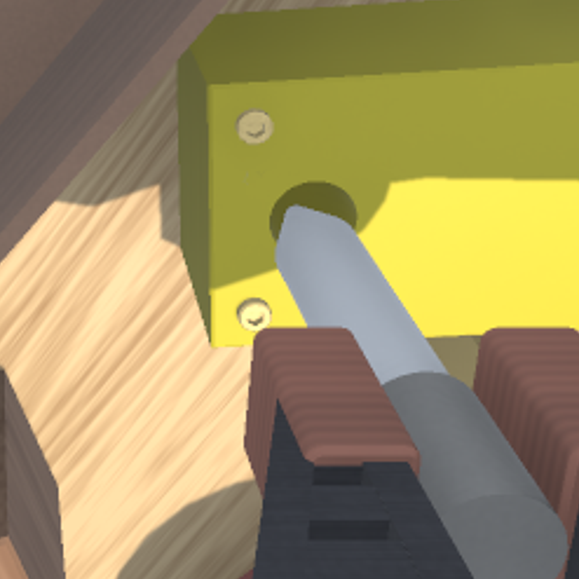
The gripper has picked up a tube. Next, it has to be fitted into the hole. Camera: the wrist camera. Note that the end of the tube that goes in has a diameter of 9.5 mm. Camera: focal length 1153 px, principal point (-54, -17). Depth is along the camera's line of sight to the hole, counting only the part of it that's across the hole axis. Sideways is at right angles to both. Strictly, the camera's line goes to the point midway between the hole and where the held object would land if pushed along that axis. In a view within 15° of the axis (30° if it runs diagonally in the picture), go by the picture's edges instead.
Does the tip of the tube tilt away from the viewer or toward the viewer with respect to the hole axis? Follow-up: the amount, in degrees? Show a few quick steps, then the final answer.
If it were straight, the tube would be seen about 32° from end-on
It's seen about 33° from end-on
Its tail end leans 33 - 32 = 1° away from the viewer, so its tip points toward the viewer
Answer: 1 degree toward
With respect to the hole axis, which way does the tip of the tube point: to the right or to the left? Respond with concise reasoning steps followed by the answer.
Tip at (295, 214)
50 mm back along its center line: (477, 527)
If it were straight, that would be at (456, 527)
The difference has a component of 18.7 px to the right
At about 12.91 px/mm, that's 18.7 / 12.91 = 1.4 mm
Its tail end leans asin(1.4 / 50) = 2° that way, so its tip points to the left
Answer: left
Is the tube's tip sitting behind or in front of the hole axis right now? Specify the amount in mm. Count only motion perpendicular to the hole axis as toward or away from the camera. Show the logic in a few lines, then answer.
Tip at (295, 214), hole at (313, 220)
Gap along the axis ≈ 7.3 mm
Pushed straight in, it lands at (280, 185)
Its miss has a component of 45.2 px toward the viewer
Scale that way ≈ 7.0 px/mm
Offset = 45.2 / 7.0 = 6.5 mm
Answer: 6.5 mm in front
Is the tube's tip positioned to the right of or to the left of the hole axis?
left
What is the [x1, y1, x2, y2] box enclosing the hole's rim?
[269, 181, 356, 258]
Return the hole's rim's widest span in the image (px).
88
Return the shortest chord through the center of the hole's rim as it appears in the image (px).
75
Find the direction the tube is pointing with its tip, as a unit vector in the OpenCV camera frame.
[0.00, -0.31, 0.95]
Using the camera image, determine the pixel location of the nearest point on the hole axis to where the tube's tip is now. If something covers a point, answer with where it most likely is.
(329, 250)
